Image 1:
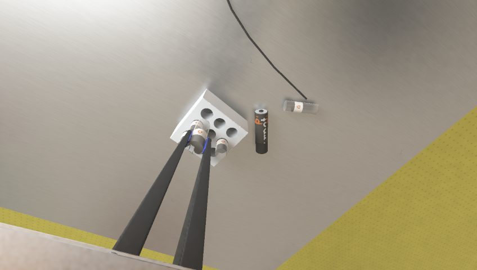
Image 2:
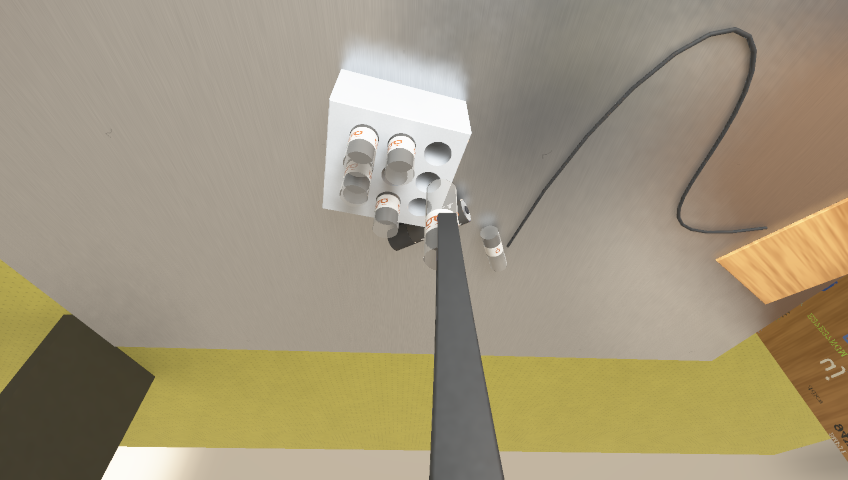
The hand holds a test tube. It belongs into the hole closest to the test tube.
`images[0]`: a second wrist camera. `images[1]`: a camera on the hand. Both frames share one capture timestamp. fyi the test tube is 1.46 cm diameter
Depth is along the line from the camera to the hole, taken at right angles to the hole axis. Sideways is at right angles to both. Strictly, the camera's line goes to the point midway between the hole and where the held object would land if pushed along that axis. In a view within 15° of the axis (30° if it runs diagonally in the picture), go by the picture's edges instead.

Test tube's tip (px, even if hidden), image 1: (203, 124)
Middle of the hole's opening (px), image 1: (206, 114)
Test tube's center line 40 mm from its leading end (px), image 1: (196, 145)
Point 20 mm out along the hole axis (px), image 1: (204, 121)
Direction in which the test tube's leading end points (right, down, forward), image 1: [0.02, -0.51, 0.86]
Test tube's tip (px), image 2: (441, 190)
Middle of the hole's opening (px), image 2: (437, 154)
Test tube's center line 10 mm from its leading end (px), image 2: (441, 203)
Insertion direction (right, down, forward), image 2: [0.00, -0.73, 0.68]
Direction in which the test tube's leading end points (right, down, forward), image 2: [0.03, -0.72, 0.69]
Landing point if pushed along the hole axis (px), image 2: (439, 154)
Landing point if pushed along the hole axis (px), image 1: (207, 113)
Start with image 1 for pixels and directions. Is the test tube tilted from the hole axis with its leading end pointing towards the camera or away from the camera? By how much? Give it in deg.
Towards, 2 degrees
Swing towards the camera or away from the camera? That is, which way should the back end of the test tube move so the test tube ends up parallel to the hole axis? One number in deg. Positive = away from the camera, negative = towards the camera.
-2
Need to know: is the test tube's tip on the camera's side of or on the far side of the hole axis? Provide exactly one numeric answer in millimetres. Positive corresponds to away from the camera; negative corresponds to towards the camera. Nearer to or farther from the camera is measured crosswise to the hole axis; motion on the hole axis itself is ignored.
-0.9
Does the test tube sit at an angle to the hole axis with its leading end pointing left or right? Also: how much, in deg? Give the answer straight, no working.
Right, 1 degree
